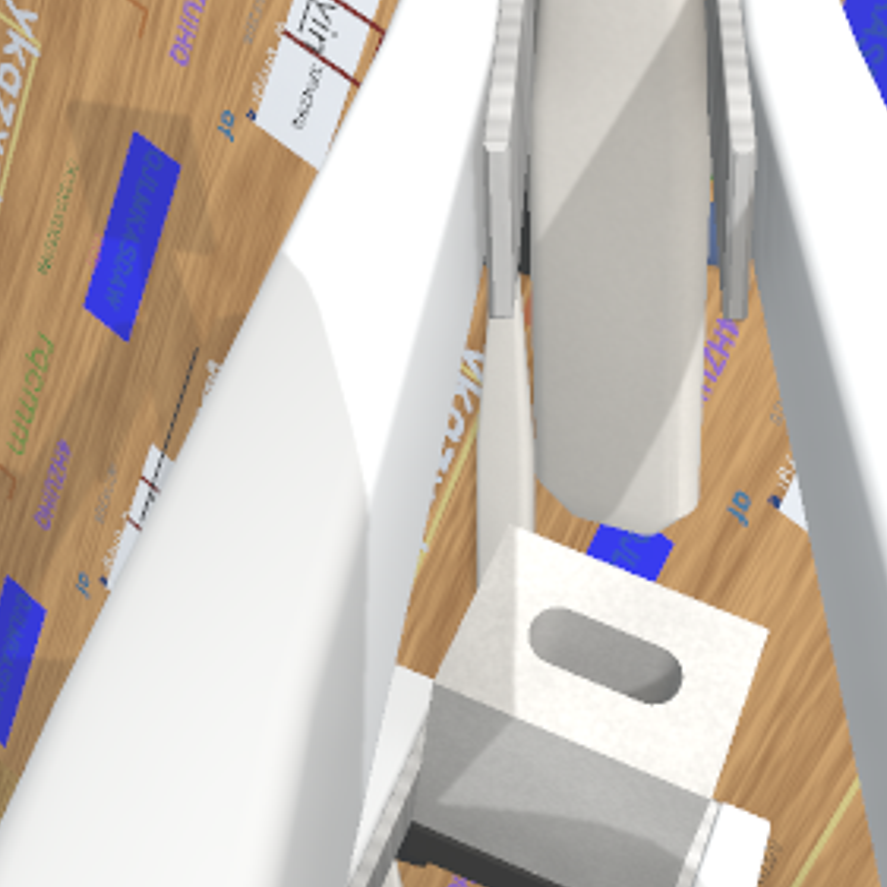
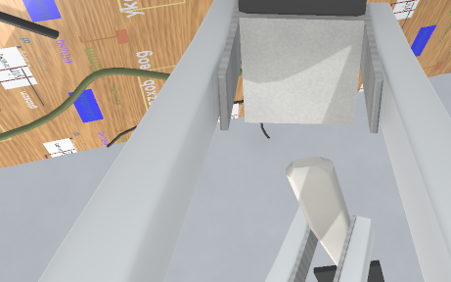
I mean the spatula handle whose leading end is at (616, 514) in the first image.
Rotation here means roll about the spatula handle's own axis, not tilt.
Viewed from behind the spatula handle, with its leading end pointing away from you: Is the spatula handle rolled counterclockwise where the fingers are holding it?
No
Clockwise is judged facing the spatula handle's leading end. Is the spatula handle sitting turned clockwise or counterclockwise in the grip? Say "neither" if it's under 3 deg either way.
Counterclockwise
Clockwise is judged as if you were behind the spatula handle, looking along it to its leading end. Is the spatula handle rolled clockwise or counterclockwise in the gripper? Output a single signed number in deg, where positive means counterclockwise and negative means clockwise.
-21
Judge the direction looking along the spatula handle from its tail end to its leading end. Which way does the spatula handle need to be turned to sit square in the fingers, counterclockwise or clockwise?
Counterclockwise
